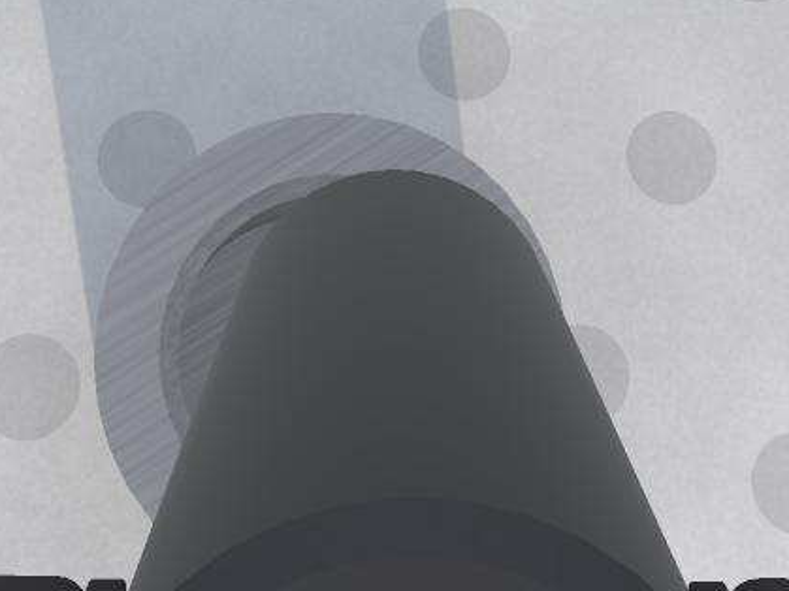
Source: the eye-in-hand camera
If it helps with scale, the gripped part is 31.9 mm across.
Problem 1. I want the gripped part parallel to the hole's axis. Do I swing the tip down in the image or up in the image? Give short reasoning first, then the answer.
Tip at (394, 324)
50 mm back along its center line: (401, 498)
If it were straight, that would be at (500, 297)
The difference has a component of 201.0 px down in the image
At about 14.48 px/mm, that's 201.0 / 14.48 = 13.9 mm
Its rear end leans asin(13.9 / 50) = 16° that way, so its tip points up in the image
=> down
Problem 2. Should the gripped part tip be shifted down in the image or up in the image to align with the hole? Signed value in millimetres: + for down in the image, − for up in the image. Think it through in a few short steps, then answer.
Tip at (394, 324), hole at (335, 349)
Gap along the axis ≈ 13.0 mm
Pushed straight in, it lands at (376, 328)
Its miss has a component of 20.7 px up in the image
Scale that way ≈ 9.56 px/mm
Offset = 20.7 / 9.56 = 2.2 mm
=> 2.2
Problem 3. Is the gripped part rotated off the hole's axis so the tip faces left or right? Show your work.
Tip at (394, 324)
50 mm back along its center line: (401, 498)
If it were straight, that would be at (500, 297)
The difference has a component of 95.6 px left
At about 13.69 px/mm, that's 95.6 / 13.69 = 7.0 mm
Its rear end leans asin(7.0 / 50) = 8° that way, so its tip points right
=> right
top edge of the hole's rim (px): (336, 192)
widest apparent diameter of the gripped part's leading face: 277 px
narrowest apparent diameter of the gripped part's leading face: 275 px
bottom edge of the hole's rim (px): (334, 514)
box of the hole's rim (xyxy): [179, 193, 488, 514]
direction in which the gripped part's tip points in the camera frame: [0.00, 0.00, 1.00]
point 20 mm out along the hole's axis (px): (360, 344)
